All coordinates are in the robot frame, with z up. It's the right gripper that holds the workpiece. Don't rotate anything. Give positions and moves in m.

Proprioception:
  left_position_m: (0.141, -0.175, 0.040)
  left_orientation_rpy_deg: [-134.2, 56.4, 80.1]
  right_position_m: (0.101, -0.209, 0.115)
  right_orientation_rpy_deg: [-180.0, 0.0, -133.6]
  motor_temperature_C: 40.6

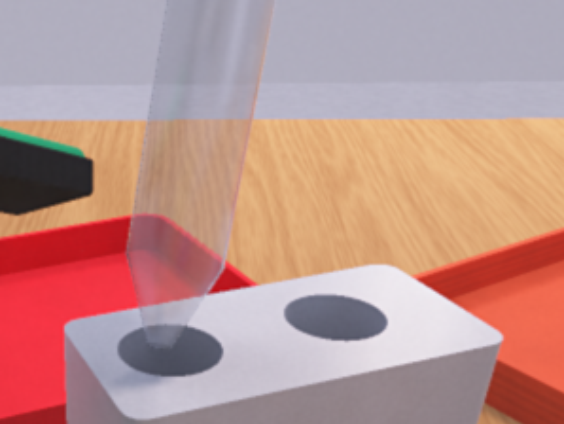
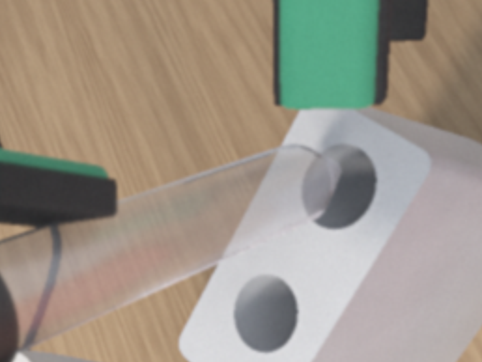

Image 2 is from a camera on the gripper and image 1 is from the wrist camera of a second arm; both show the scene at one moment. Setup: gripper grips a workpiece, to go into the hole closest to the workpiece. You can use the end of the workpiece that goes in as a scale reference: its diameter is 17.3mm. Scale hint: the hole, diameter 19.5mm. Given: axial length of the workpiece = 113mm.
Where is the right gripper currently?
(0.101, -0.209, 0.115)

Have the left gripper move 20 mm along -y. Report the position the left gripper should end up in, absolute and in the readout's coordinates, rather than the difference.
(0.141, -0.195, 0.040)

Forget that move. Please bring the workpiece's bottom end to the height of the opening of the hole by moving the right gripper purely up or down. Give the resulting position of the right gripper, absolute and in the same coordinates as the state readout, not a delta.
(0.101, -0.209, 0.113)
